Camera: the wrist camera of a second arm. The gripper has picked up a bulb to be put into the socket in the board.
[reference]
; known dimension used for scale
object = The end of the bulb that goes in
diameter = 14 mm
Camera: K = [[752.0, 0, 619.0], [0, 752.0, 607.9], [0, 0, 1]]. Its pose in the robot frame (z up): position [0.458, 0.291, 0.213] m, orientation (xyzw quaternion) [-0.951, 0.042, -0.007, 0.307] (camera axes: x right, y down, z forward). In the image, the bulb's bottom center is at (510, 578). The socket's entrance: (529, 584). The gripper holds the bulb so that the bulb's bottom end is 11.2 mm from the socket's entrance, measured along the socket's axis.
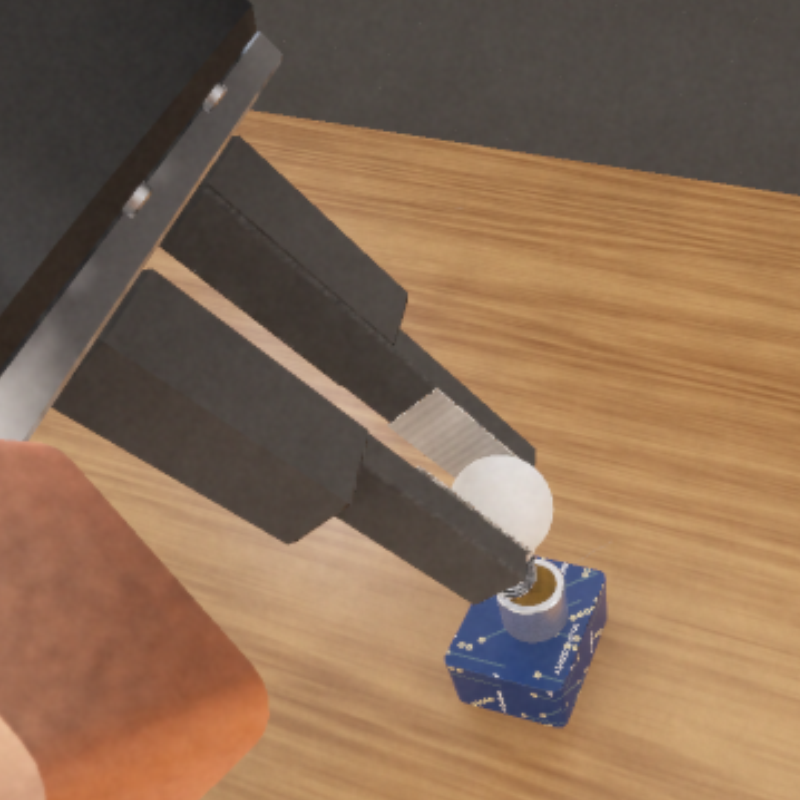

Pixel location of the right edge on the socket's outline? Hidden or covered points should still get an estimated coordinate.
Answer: (556, 579)
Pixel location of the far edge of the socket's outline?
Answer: (525, 564)
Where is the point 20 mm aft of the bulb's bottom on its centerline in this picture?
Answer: (504, 532)
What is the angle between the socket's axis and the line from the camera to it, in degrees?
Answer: 38 degrees
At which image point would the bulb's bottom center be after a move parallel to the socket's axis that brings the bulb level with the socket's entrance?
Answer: (515, 602)
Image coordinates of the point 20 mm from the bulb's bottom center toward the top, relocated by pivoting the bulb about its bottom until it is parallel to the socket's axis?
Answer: (500, 528)
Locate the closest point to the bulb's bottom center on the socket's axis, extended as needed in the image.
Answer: (525, 559)
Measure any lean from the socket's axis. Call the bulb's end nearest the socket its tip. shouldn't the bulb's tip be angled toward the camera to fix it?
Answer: yes
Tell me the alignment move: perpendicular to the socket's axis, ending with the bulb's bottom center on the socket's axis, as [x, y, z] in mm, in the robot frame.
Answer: [4.0, 6.2, 0.0]
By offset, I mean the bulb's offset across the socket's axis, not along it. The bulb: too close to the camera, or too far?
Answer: Too close
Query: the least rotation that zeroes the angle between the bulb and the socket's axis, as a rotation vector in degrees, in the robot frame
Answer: [-4, -3, 0]
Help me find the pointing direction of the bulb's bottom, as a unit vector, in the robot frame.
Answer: [-0.05, 0.07, -1.00]
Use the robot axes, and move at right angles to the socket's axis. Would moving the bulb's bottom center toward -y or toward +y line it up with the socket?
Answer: +y
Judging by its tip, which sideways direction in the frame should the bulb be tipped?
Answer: Right
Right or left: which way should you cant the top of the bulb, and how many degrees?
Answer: Left, 2 degrees
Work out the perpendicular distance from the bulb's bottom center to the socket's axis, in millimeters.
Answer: 7.4 mm
